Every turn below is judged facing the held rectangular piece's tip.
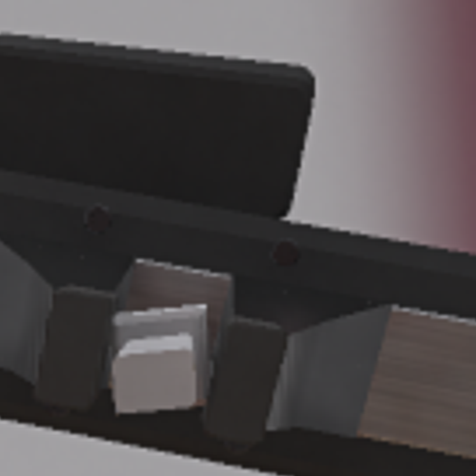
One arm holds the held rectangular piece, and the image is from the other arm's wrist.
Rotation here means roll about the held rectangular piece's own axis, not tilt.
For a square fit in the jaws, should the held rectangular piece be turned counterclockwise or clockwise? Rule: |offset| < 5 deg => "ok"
clockwise
